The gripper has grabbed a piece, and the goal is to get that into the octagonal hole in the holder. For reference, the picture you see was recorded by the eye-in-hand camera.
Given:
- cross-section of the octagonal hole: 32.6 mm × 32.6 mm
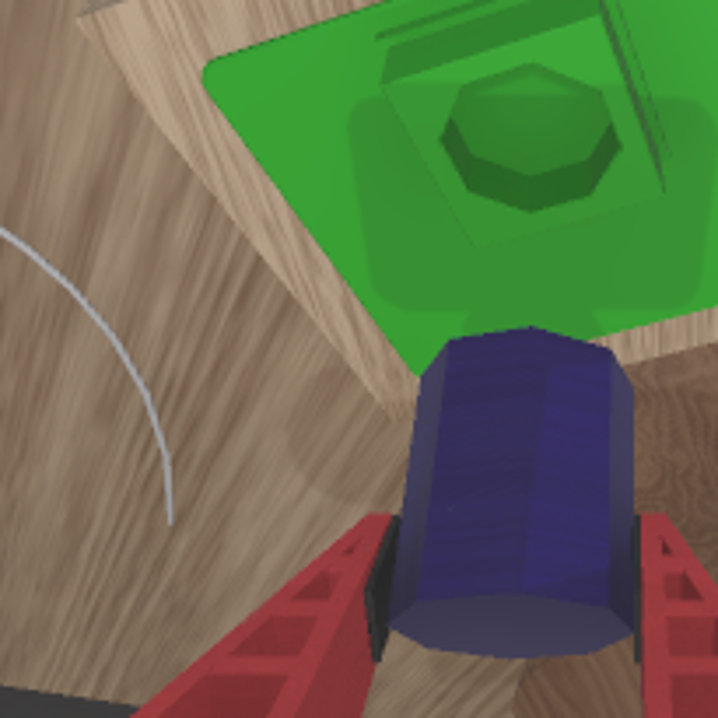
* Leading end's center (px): (528, 382)
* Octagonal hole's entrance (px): (531, 144)
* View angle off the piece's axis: 61°
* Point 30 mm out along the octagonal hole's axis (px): (529, 245)
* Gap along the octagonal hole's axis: 51.7 mm
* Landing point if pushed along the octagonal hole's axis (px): (531, 189)
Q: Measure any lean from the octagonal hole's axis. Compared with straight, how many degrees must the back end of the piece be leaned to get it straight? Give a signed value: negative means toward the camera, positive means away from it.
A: -12°
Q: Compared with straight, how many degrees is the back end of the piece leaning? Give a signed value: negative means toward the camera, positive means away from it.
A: +12°
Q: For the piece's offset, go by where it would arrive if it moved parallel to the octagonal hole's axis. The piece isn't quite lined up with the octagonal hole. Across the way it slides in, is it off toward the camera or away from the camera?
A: away
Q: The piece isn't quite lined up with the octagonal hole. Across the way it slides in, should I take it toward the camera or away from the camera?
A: toward
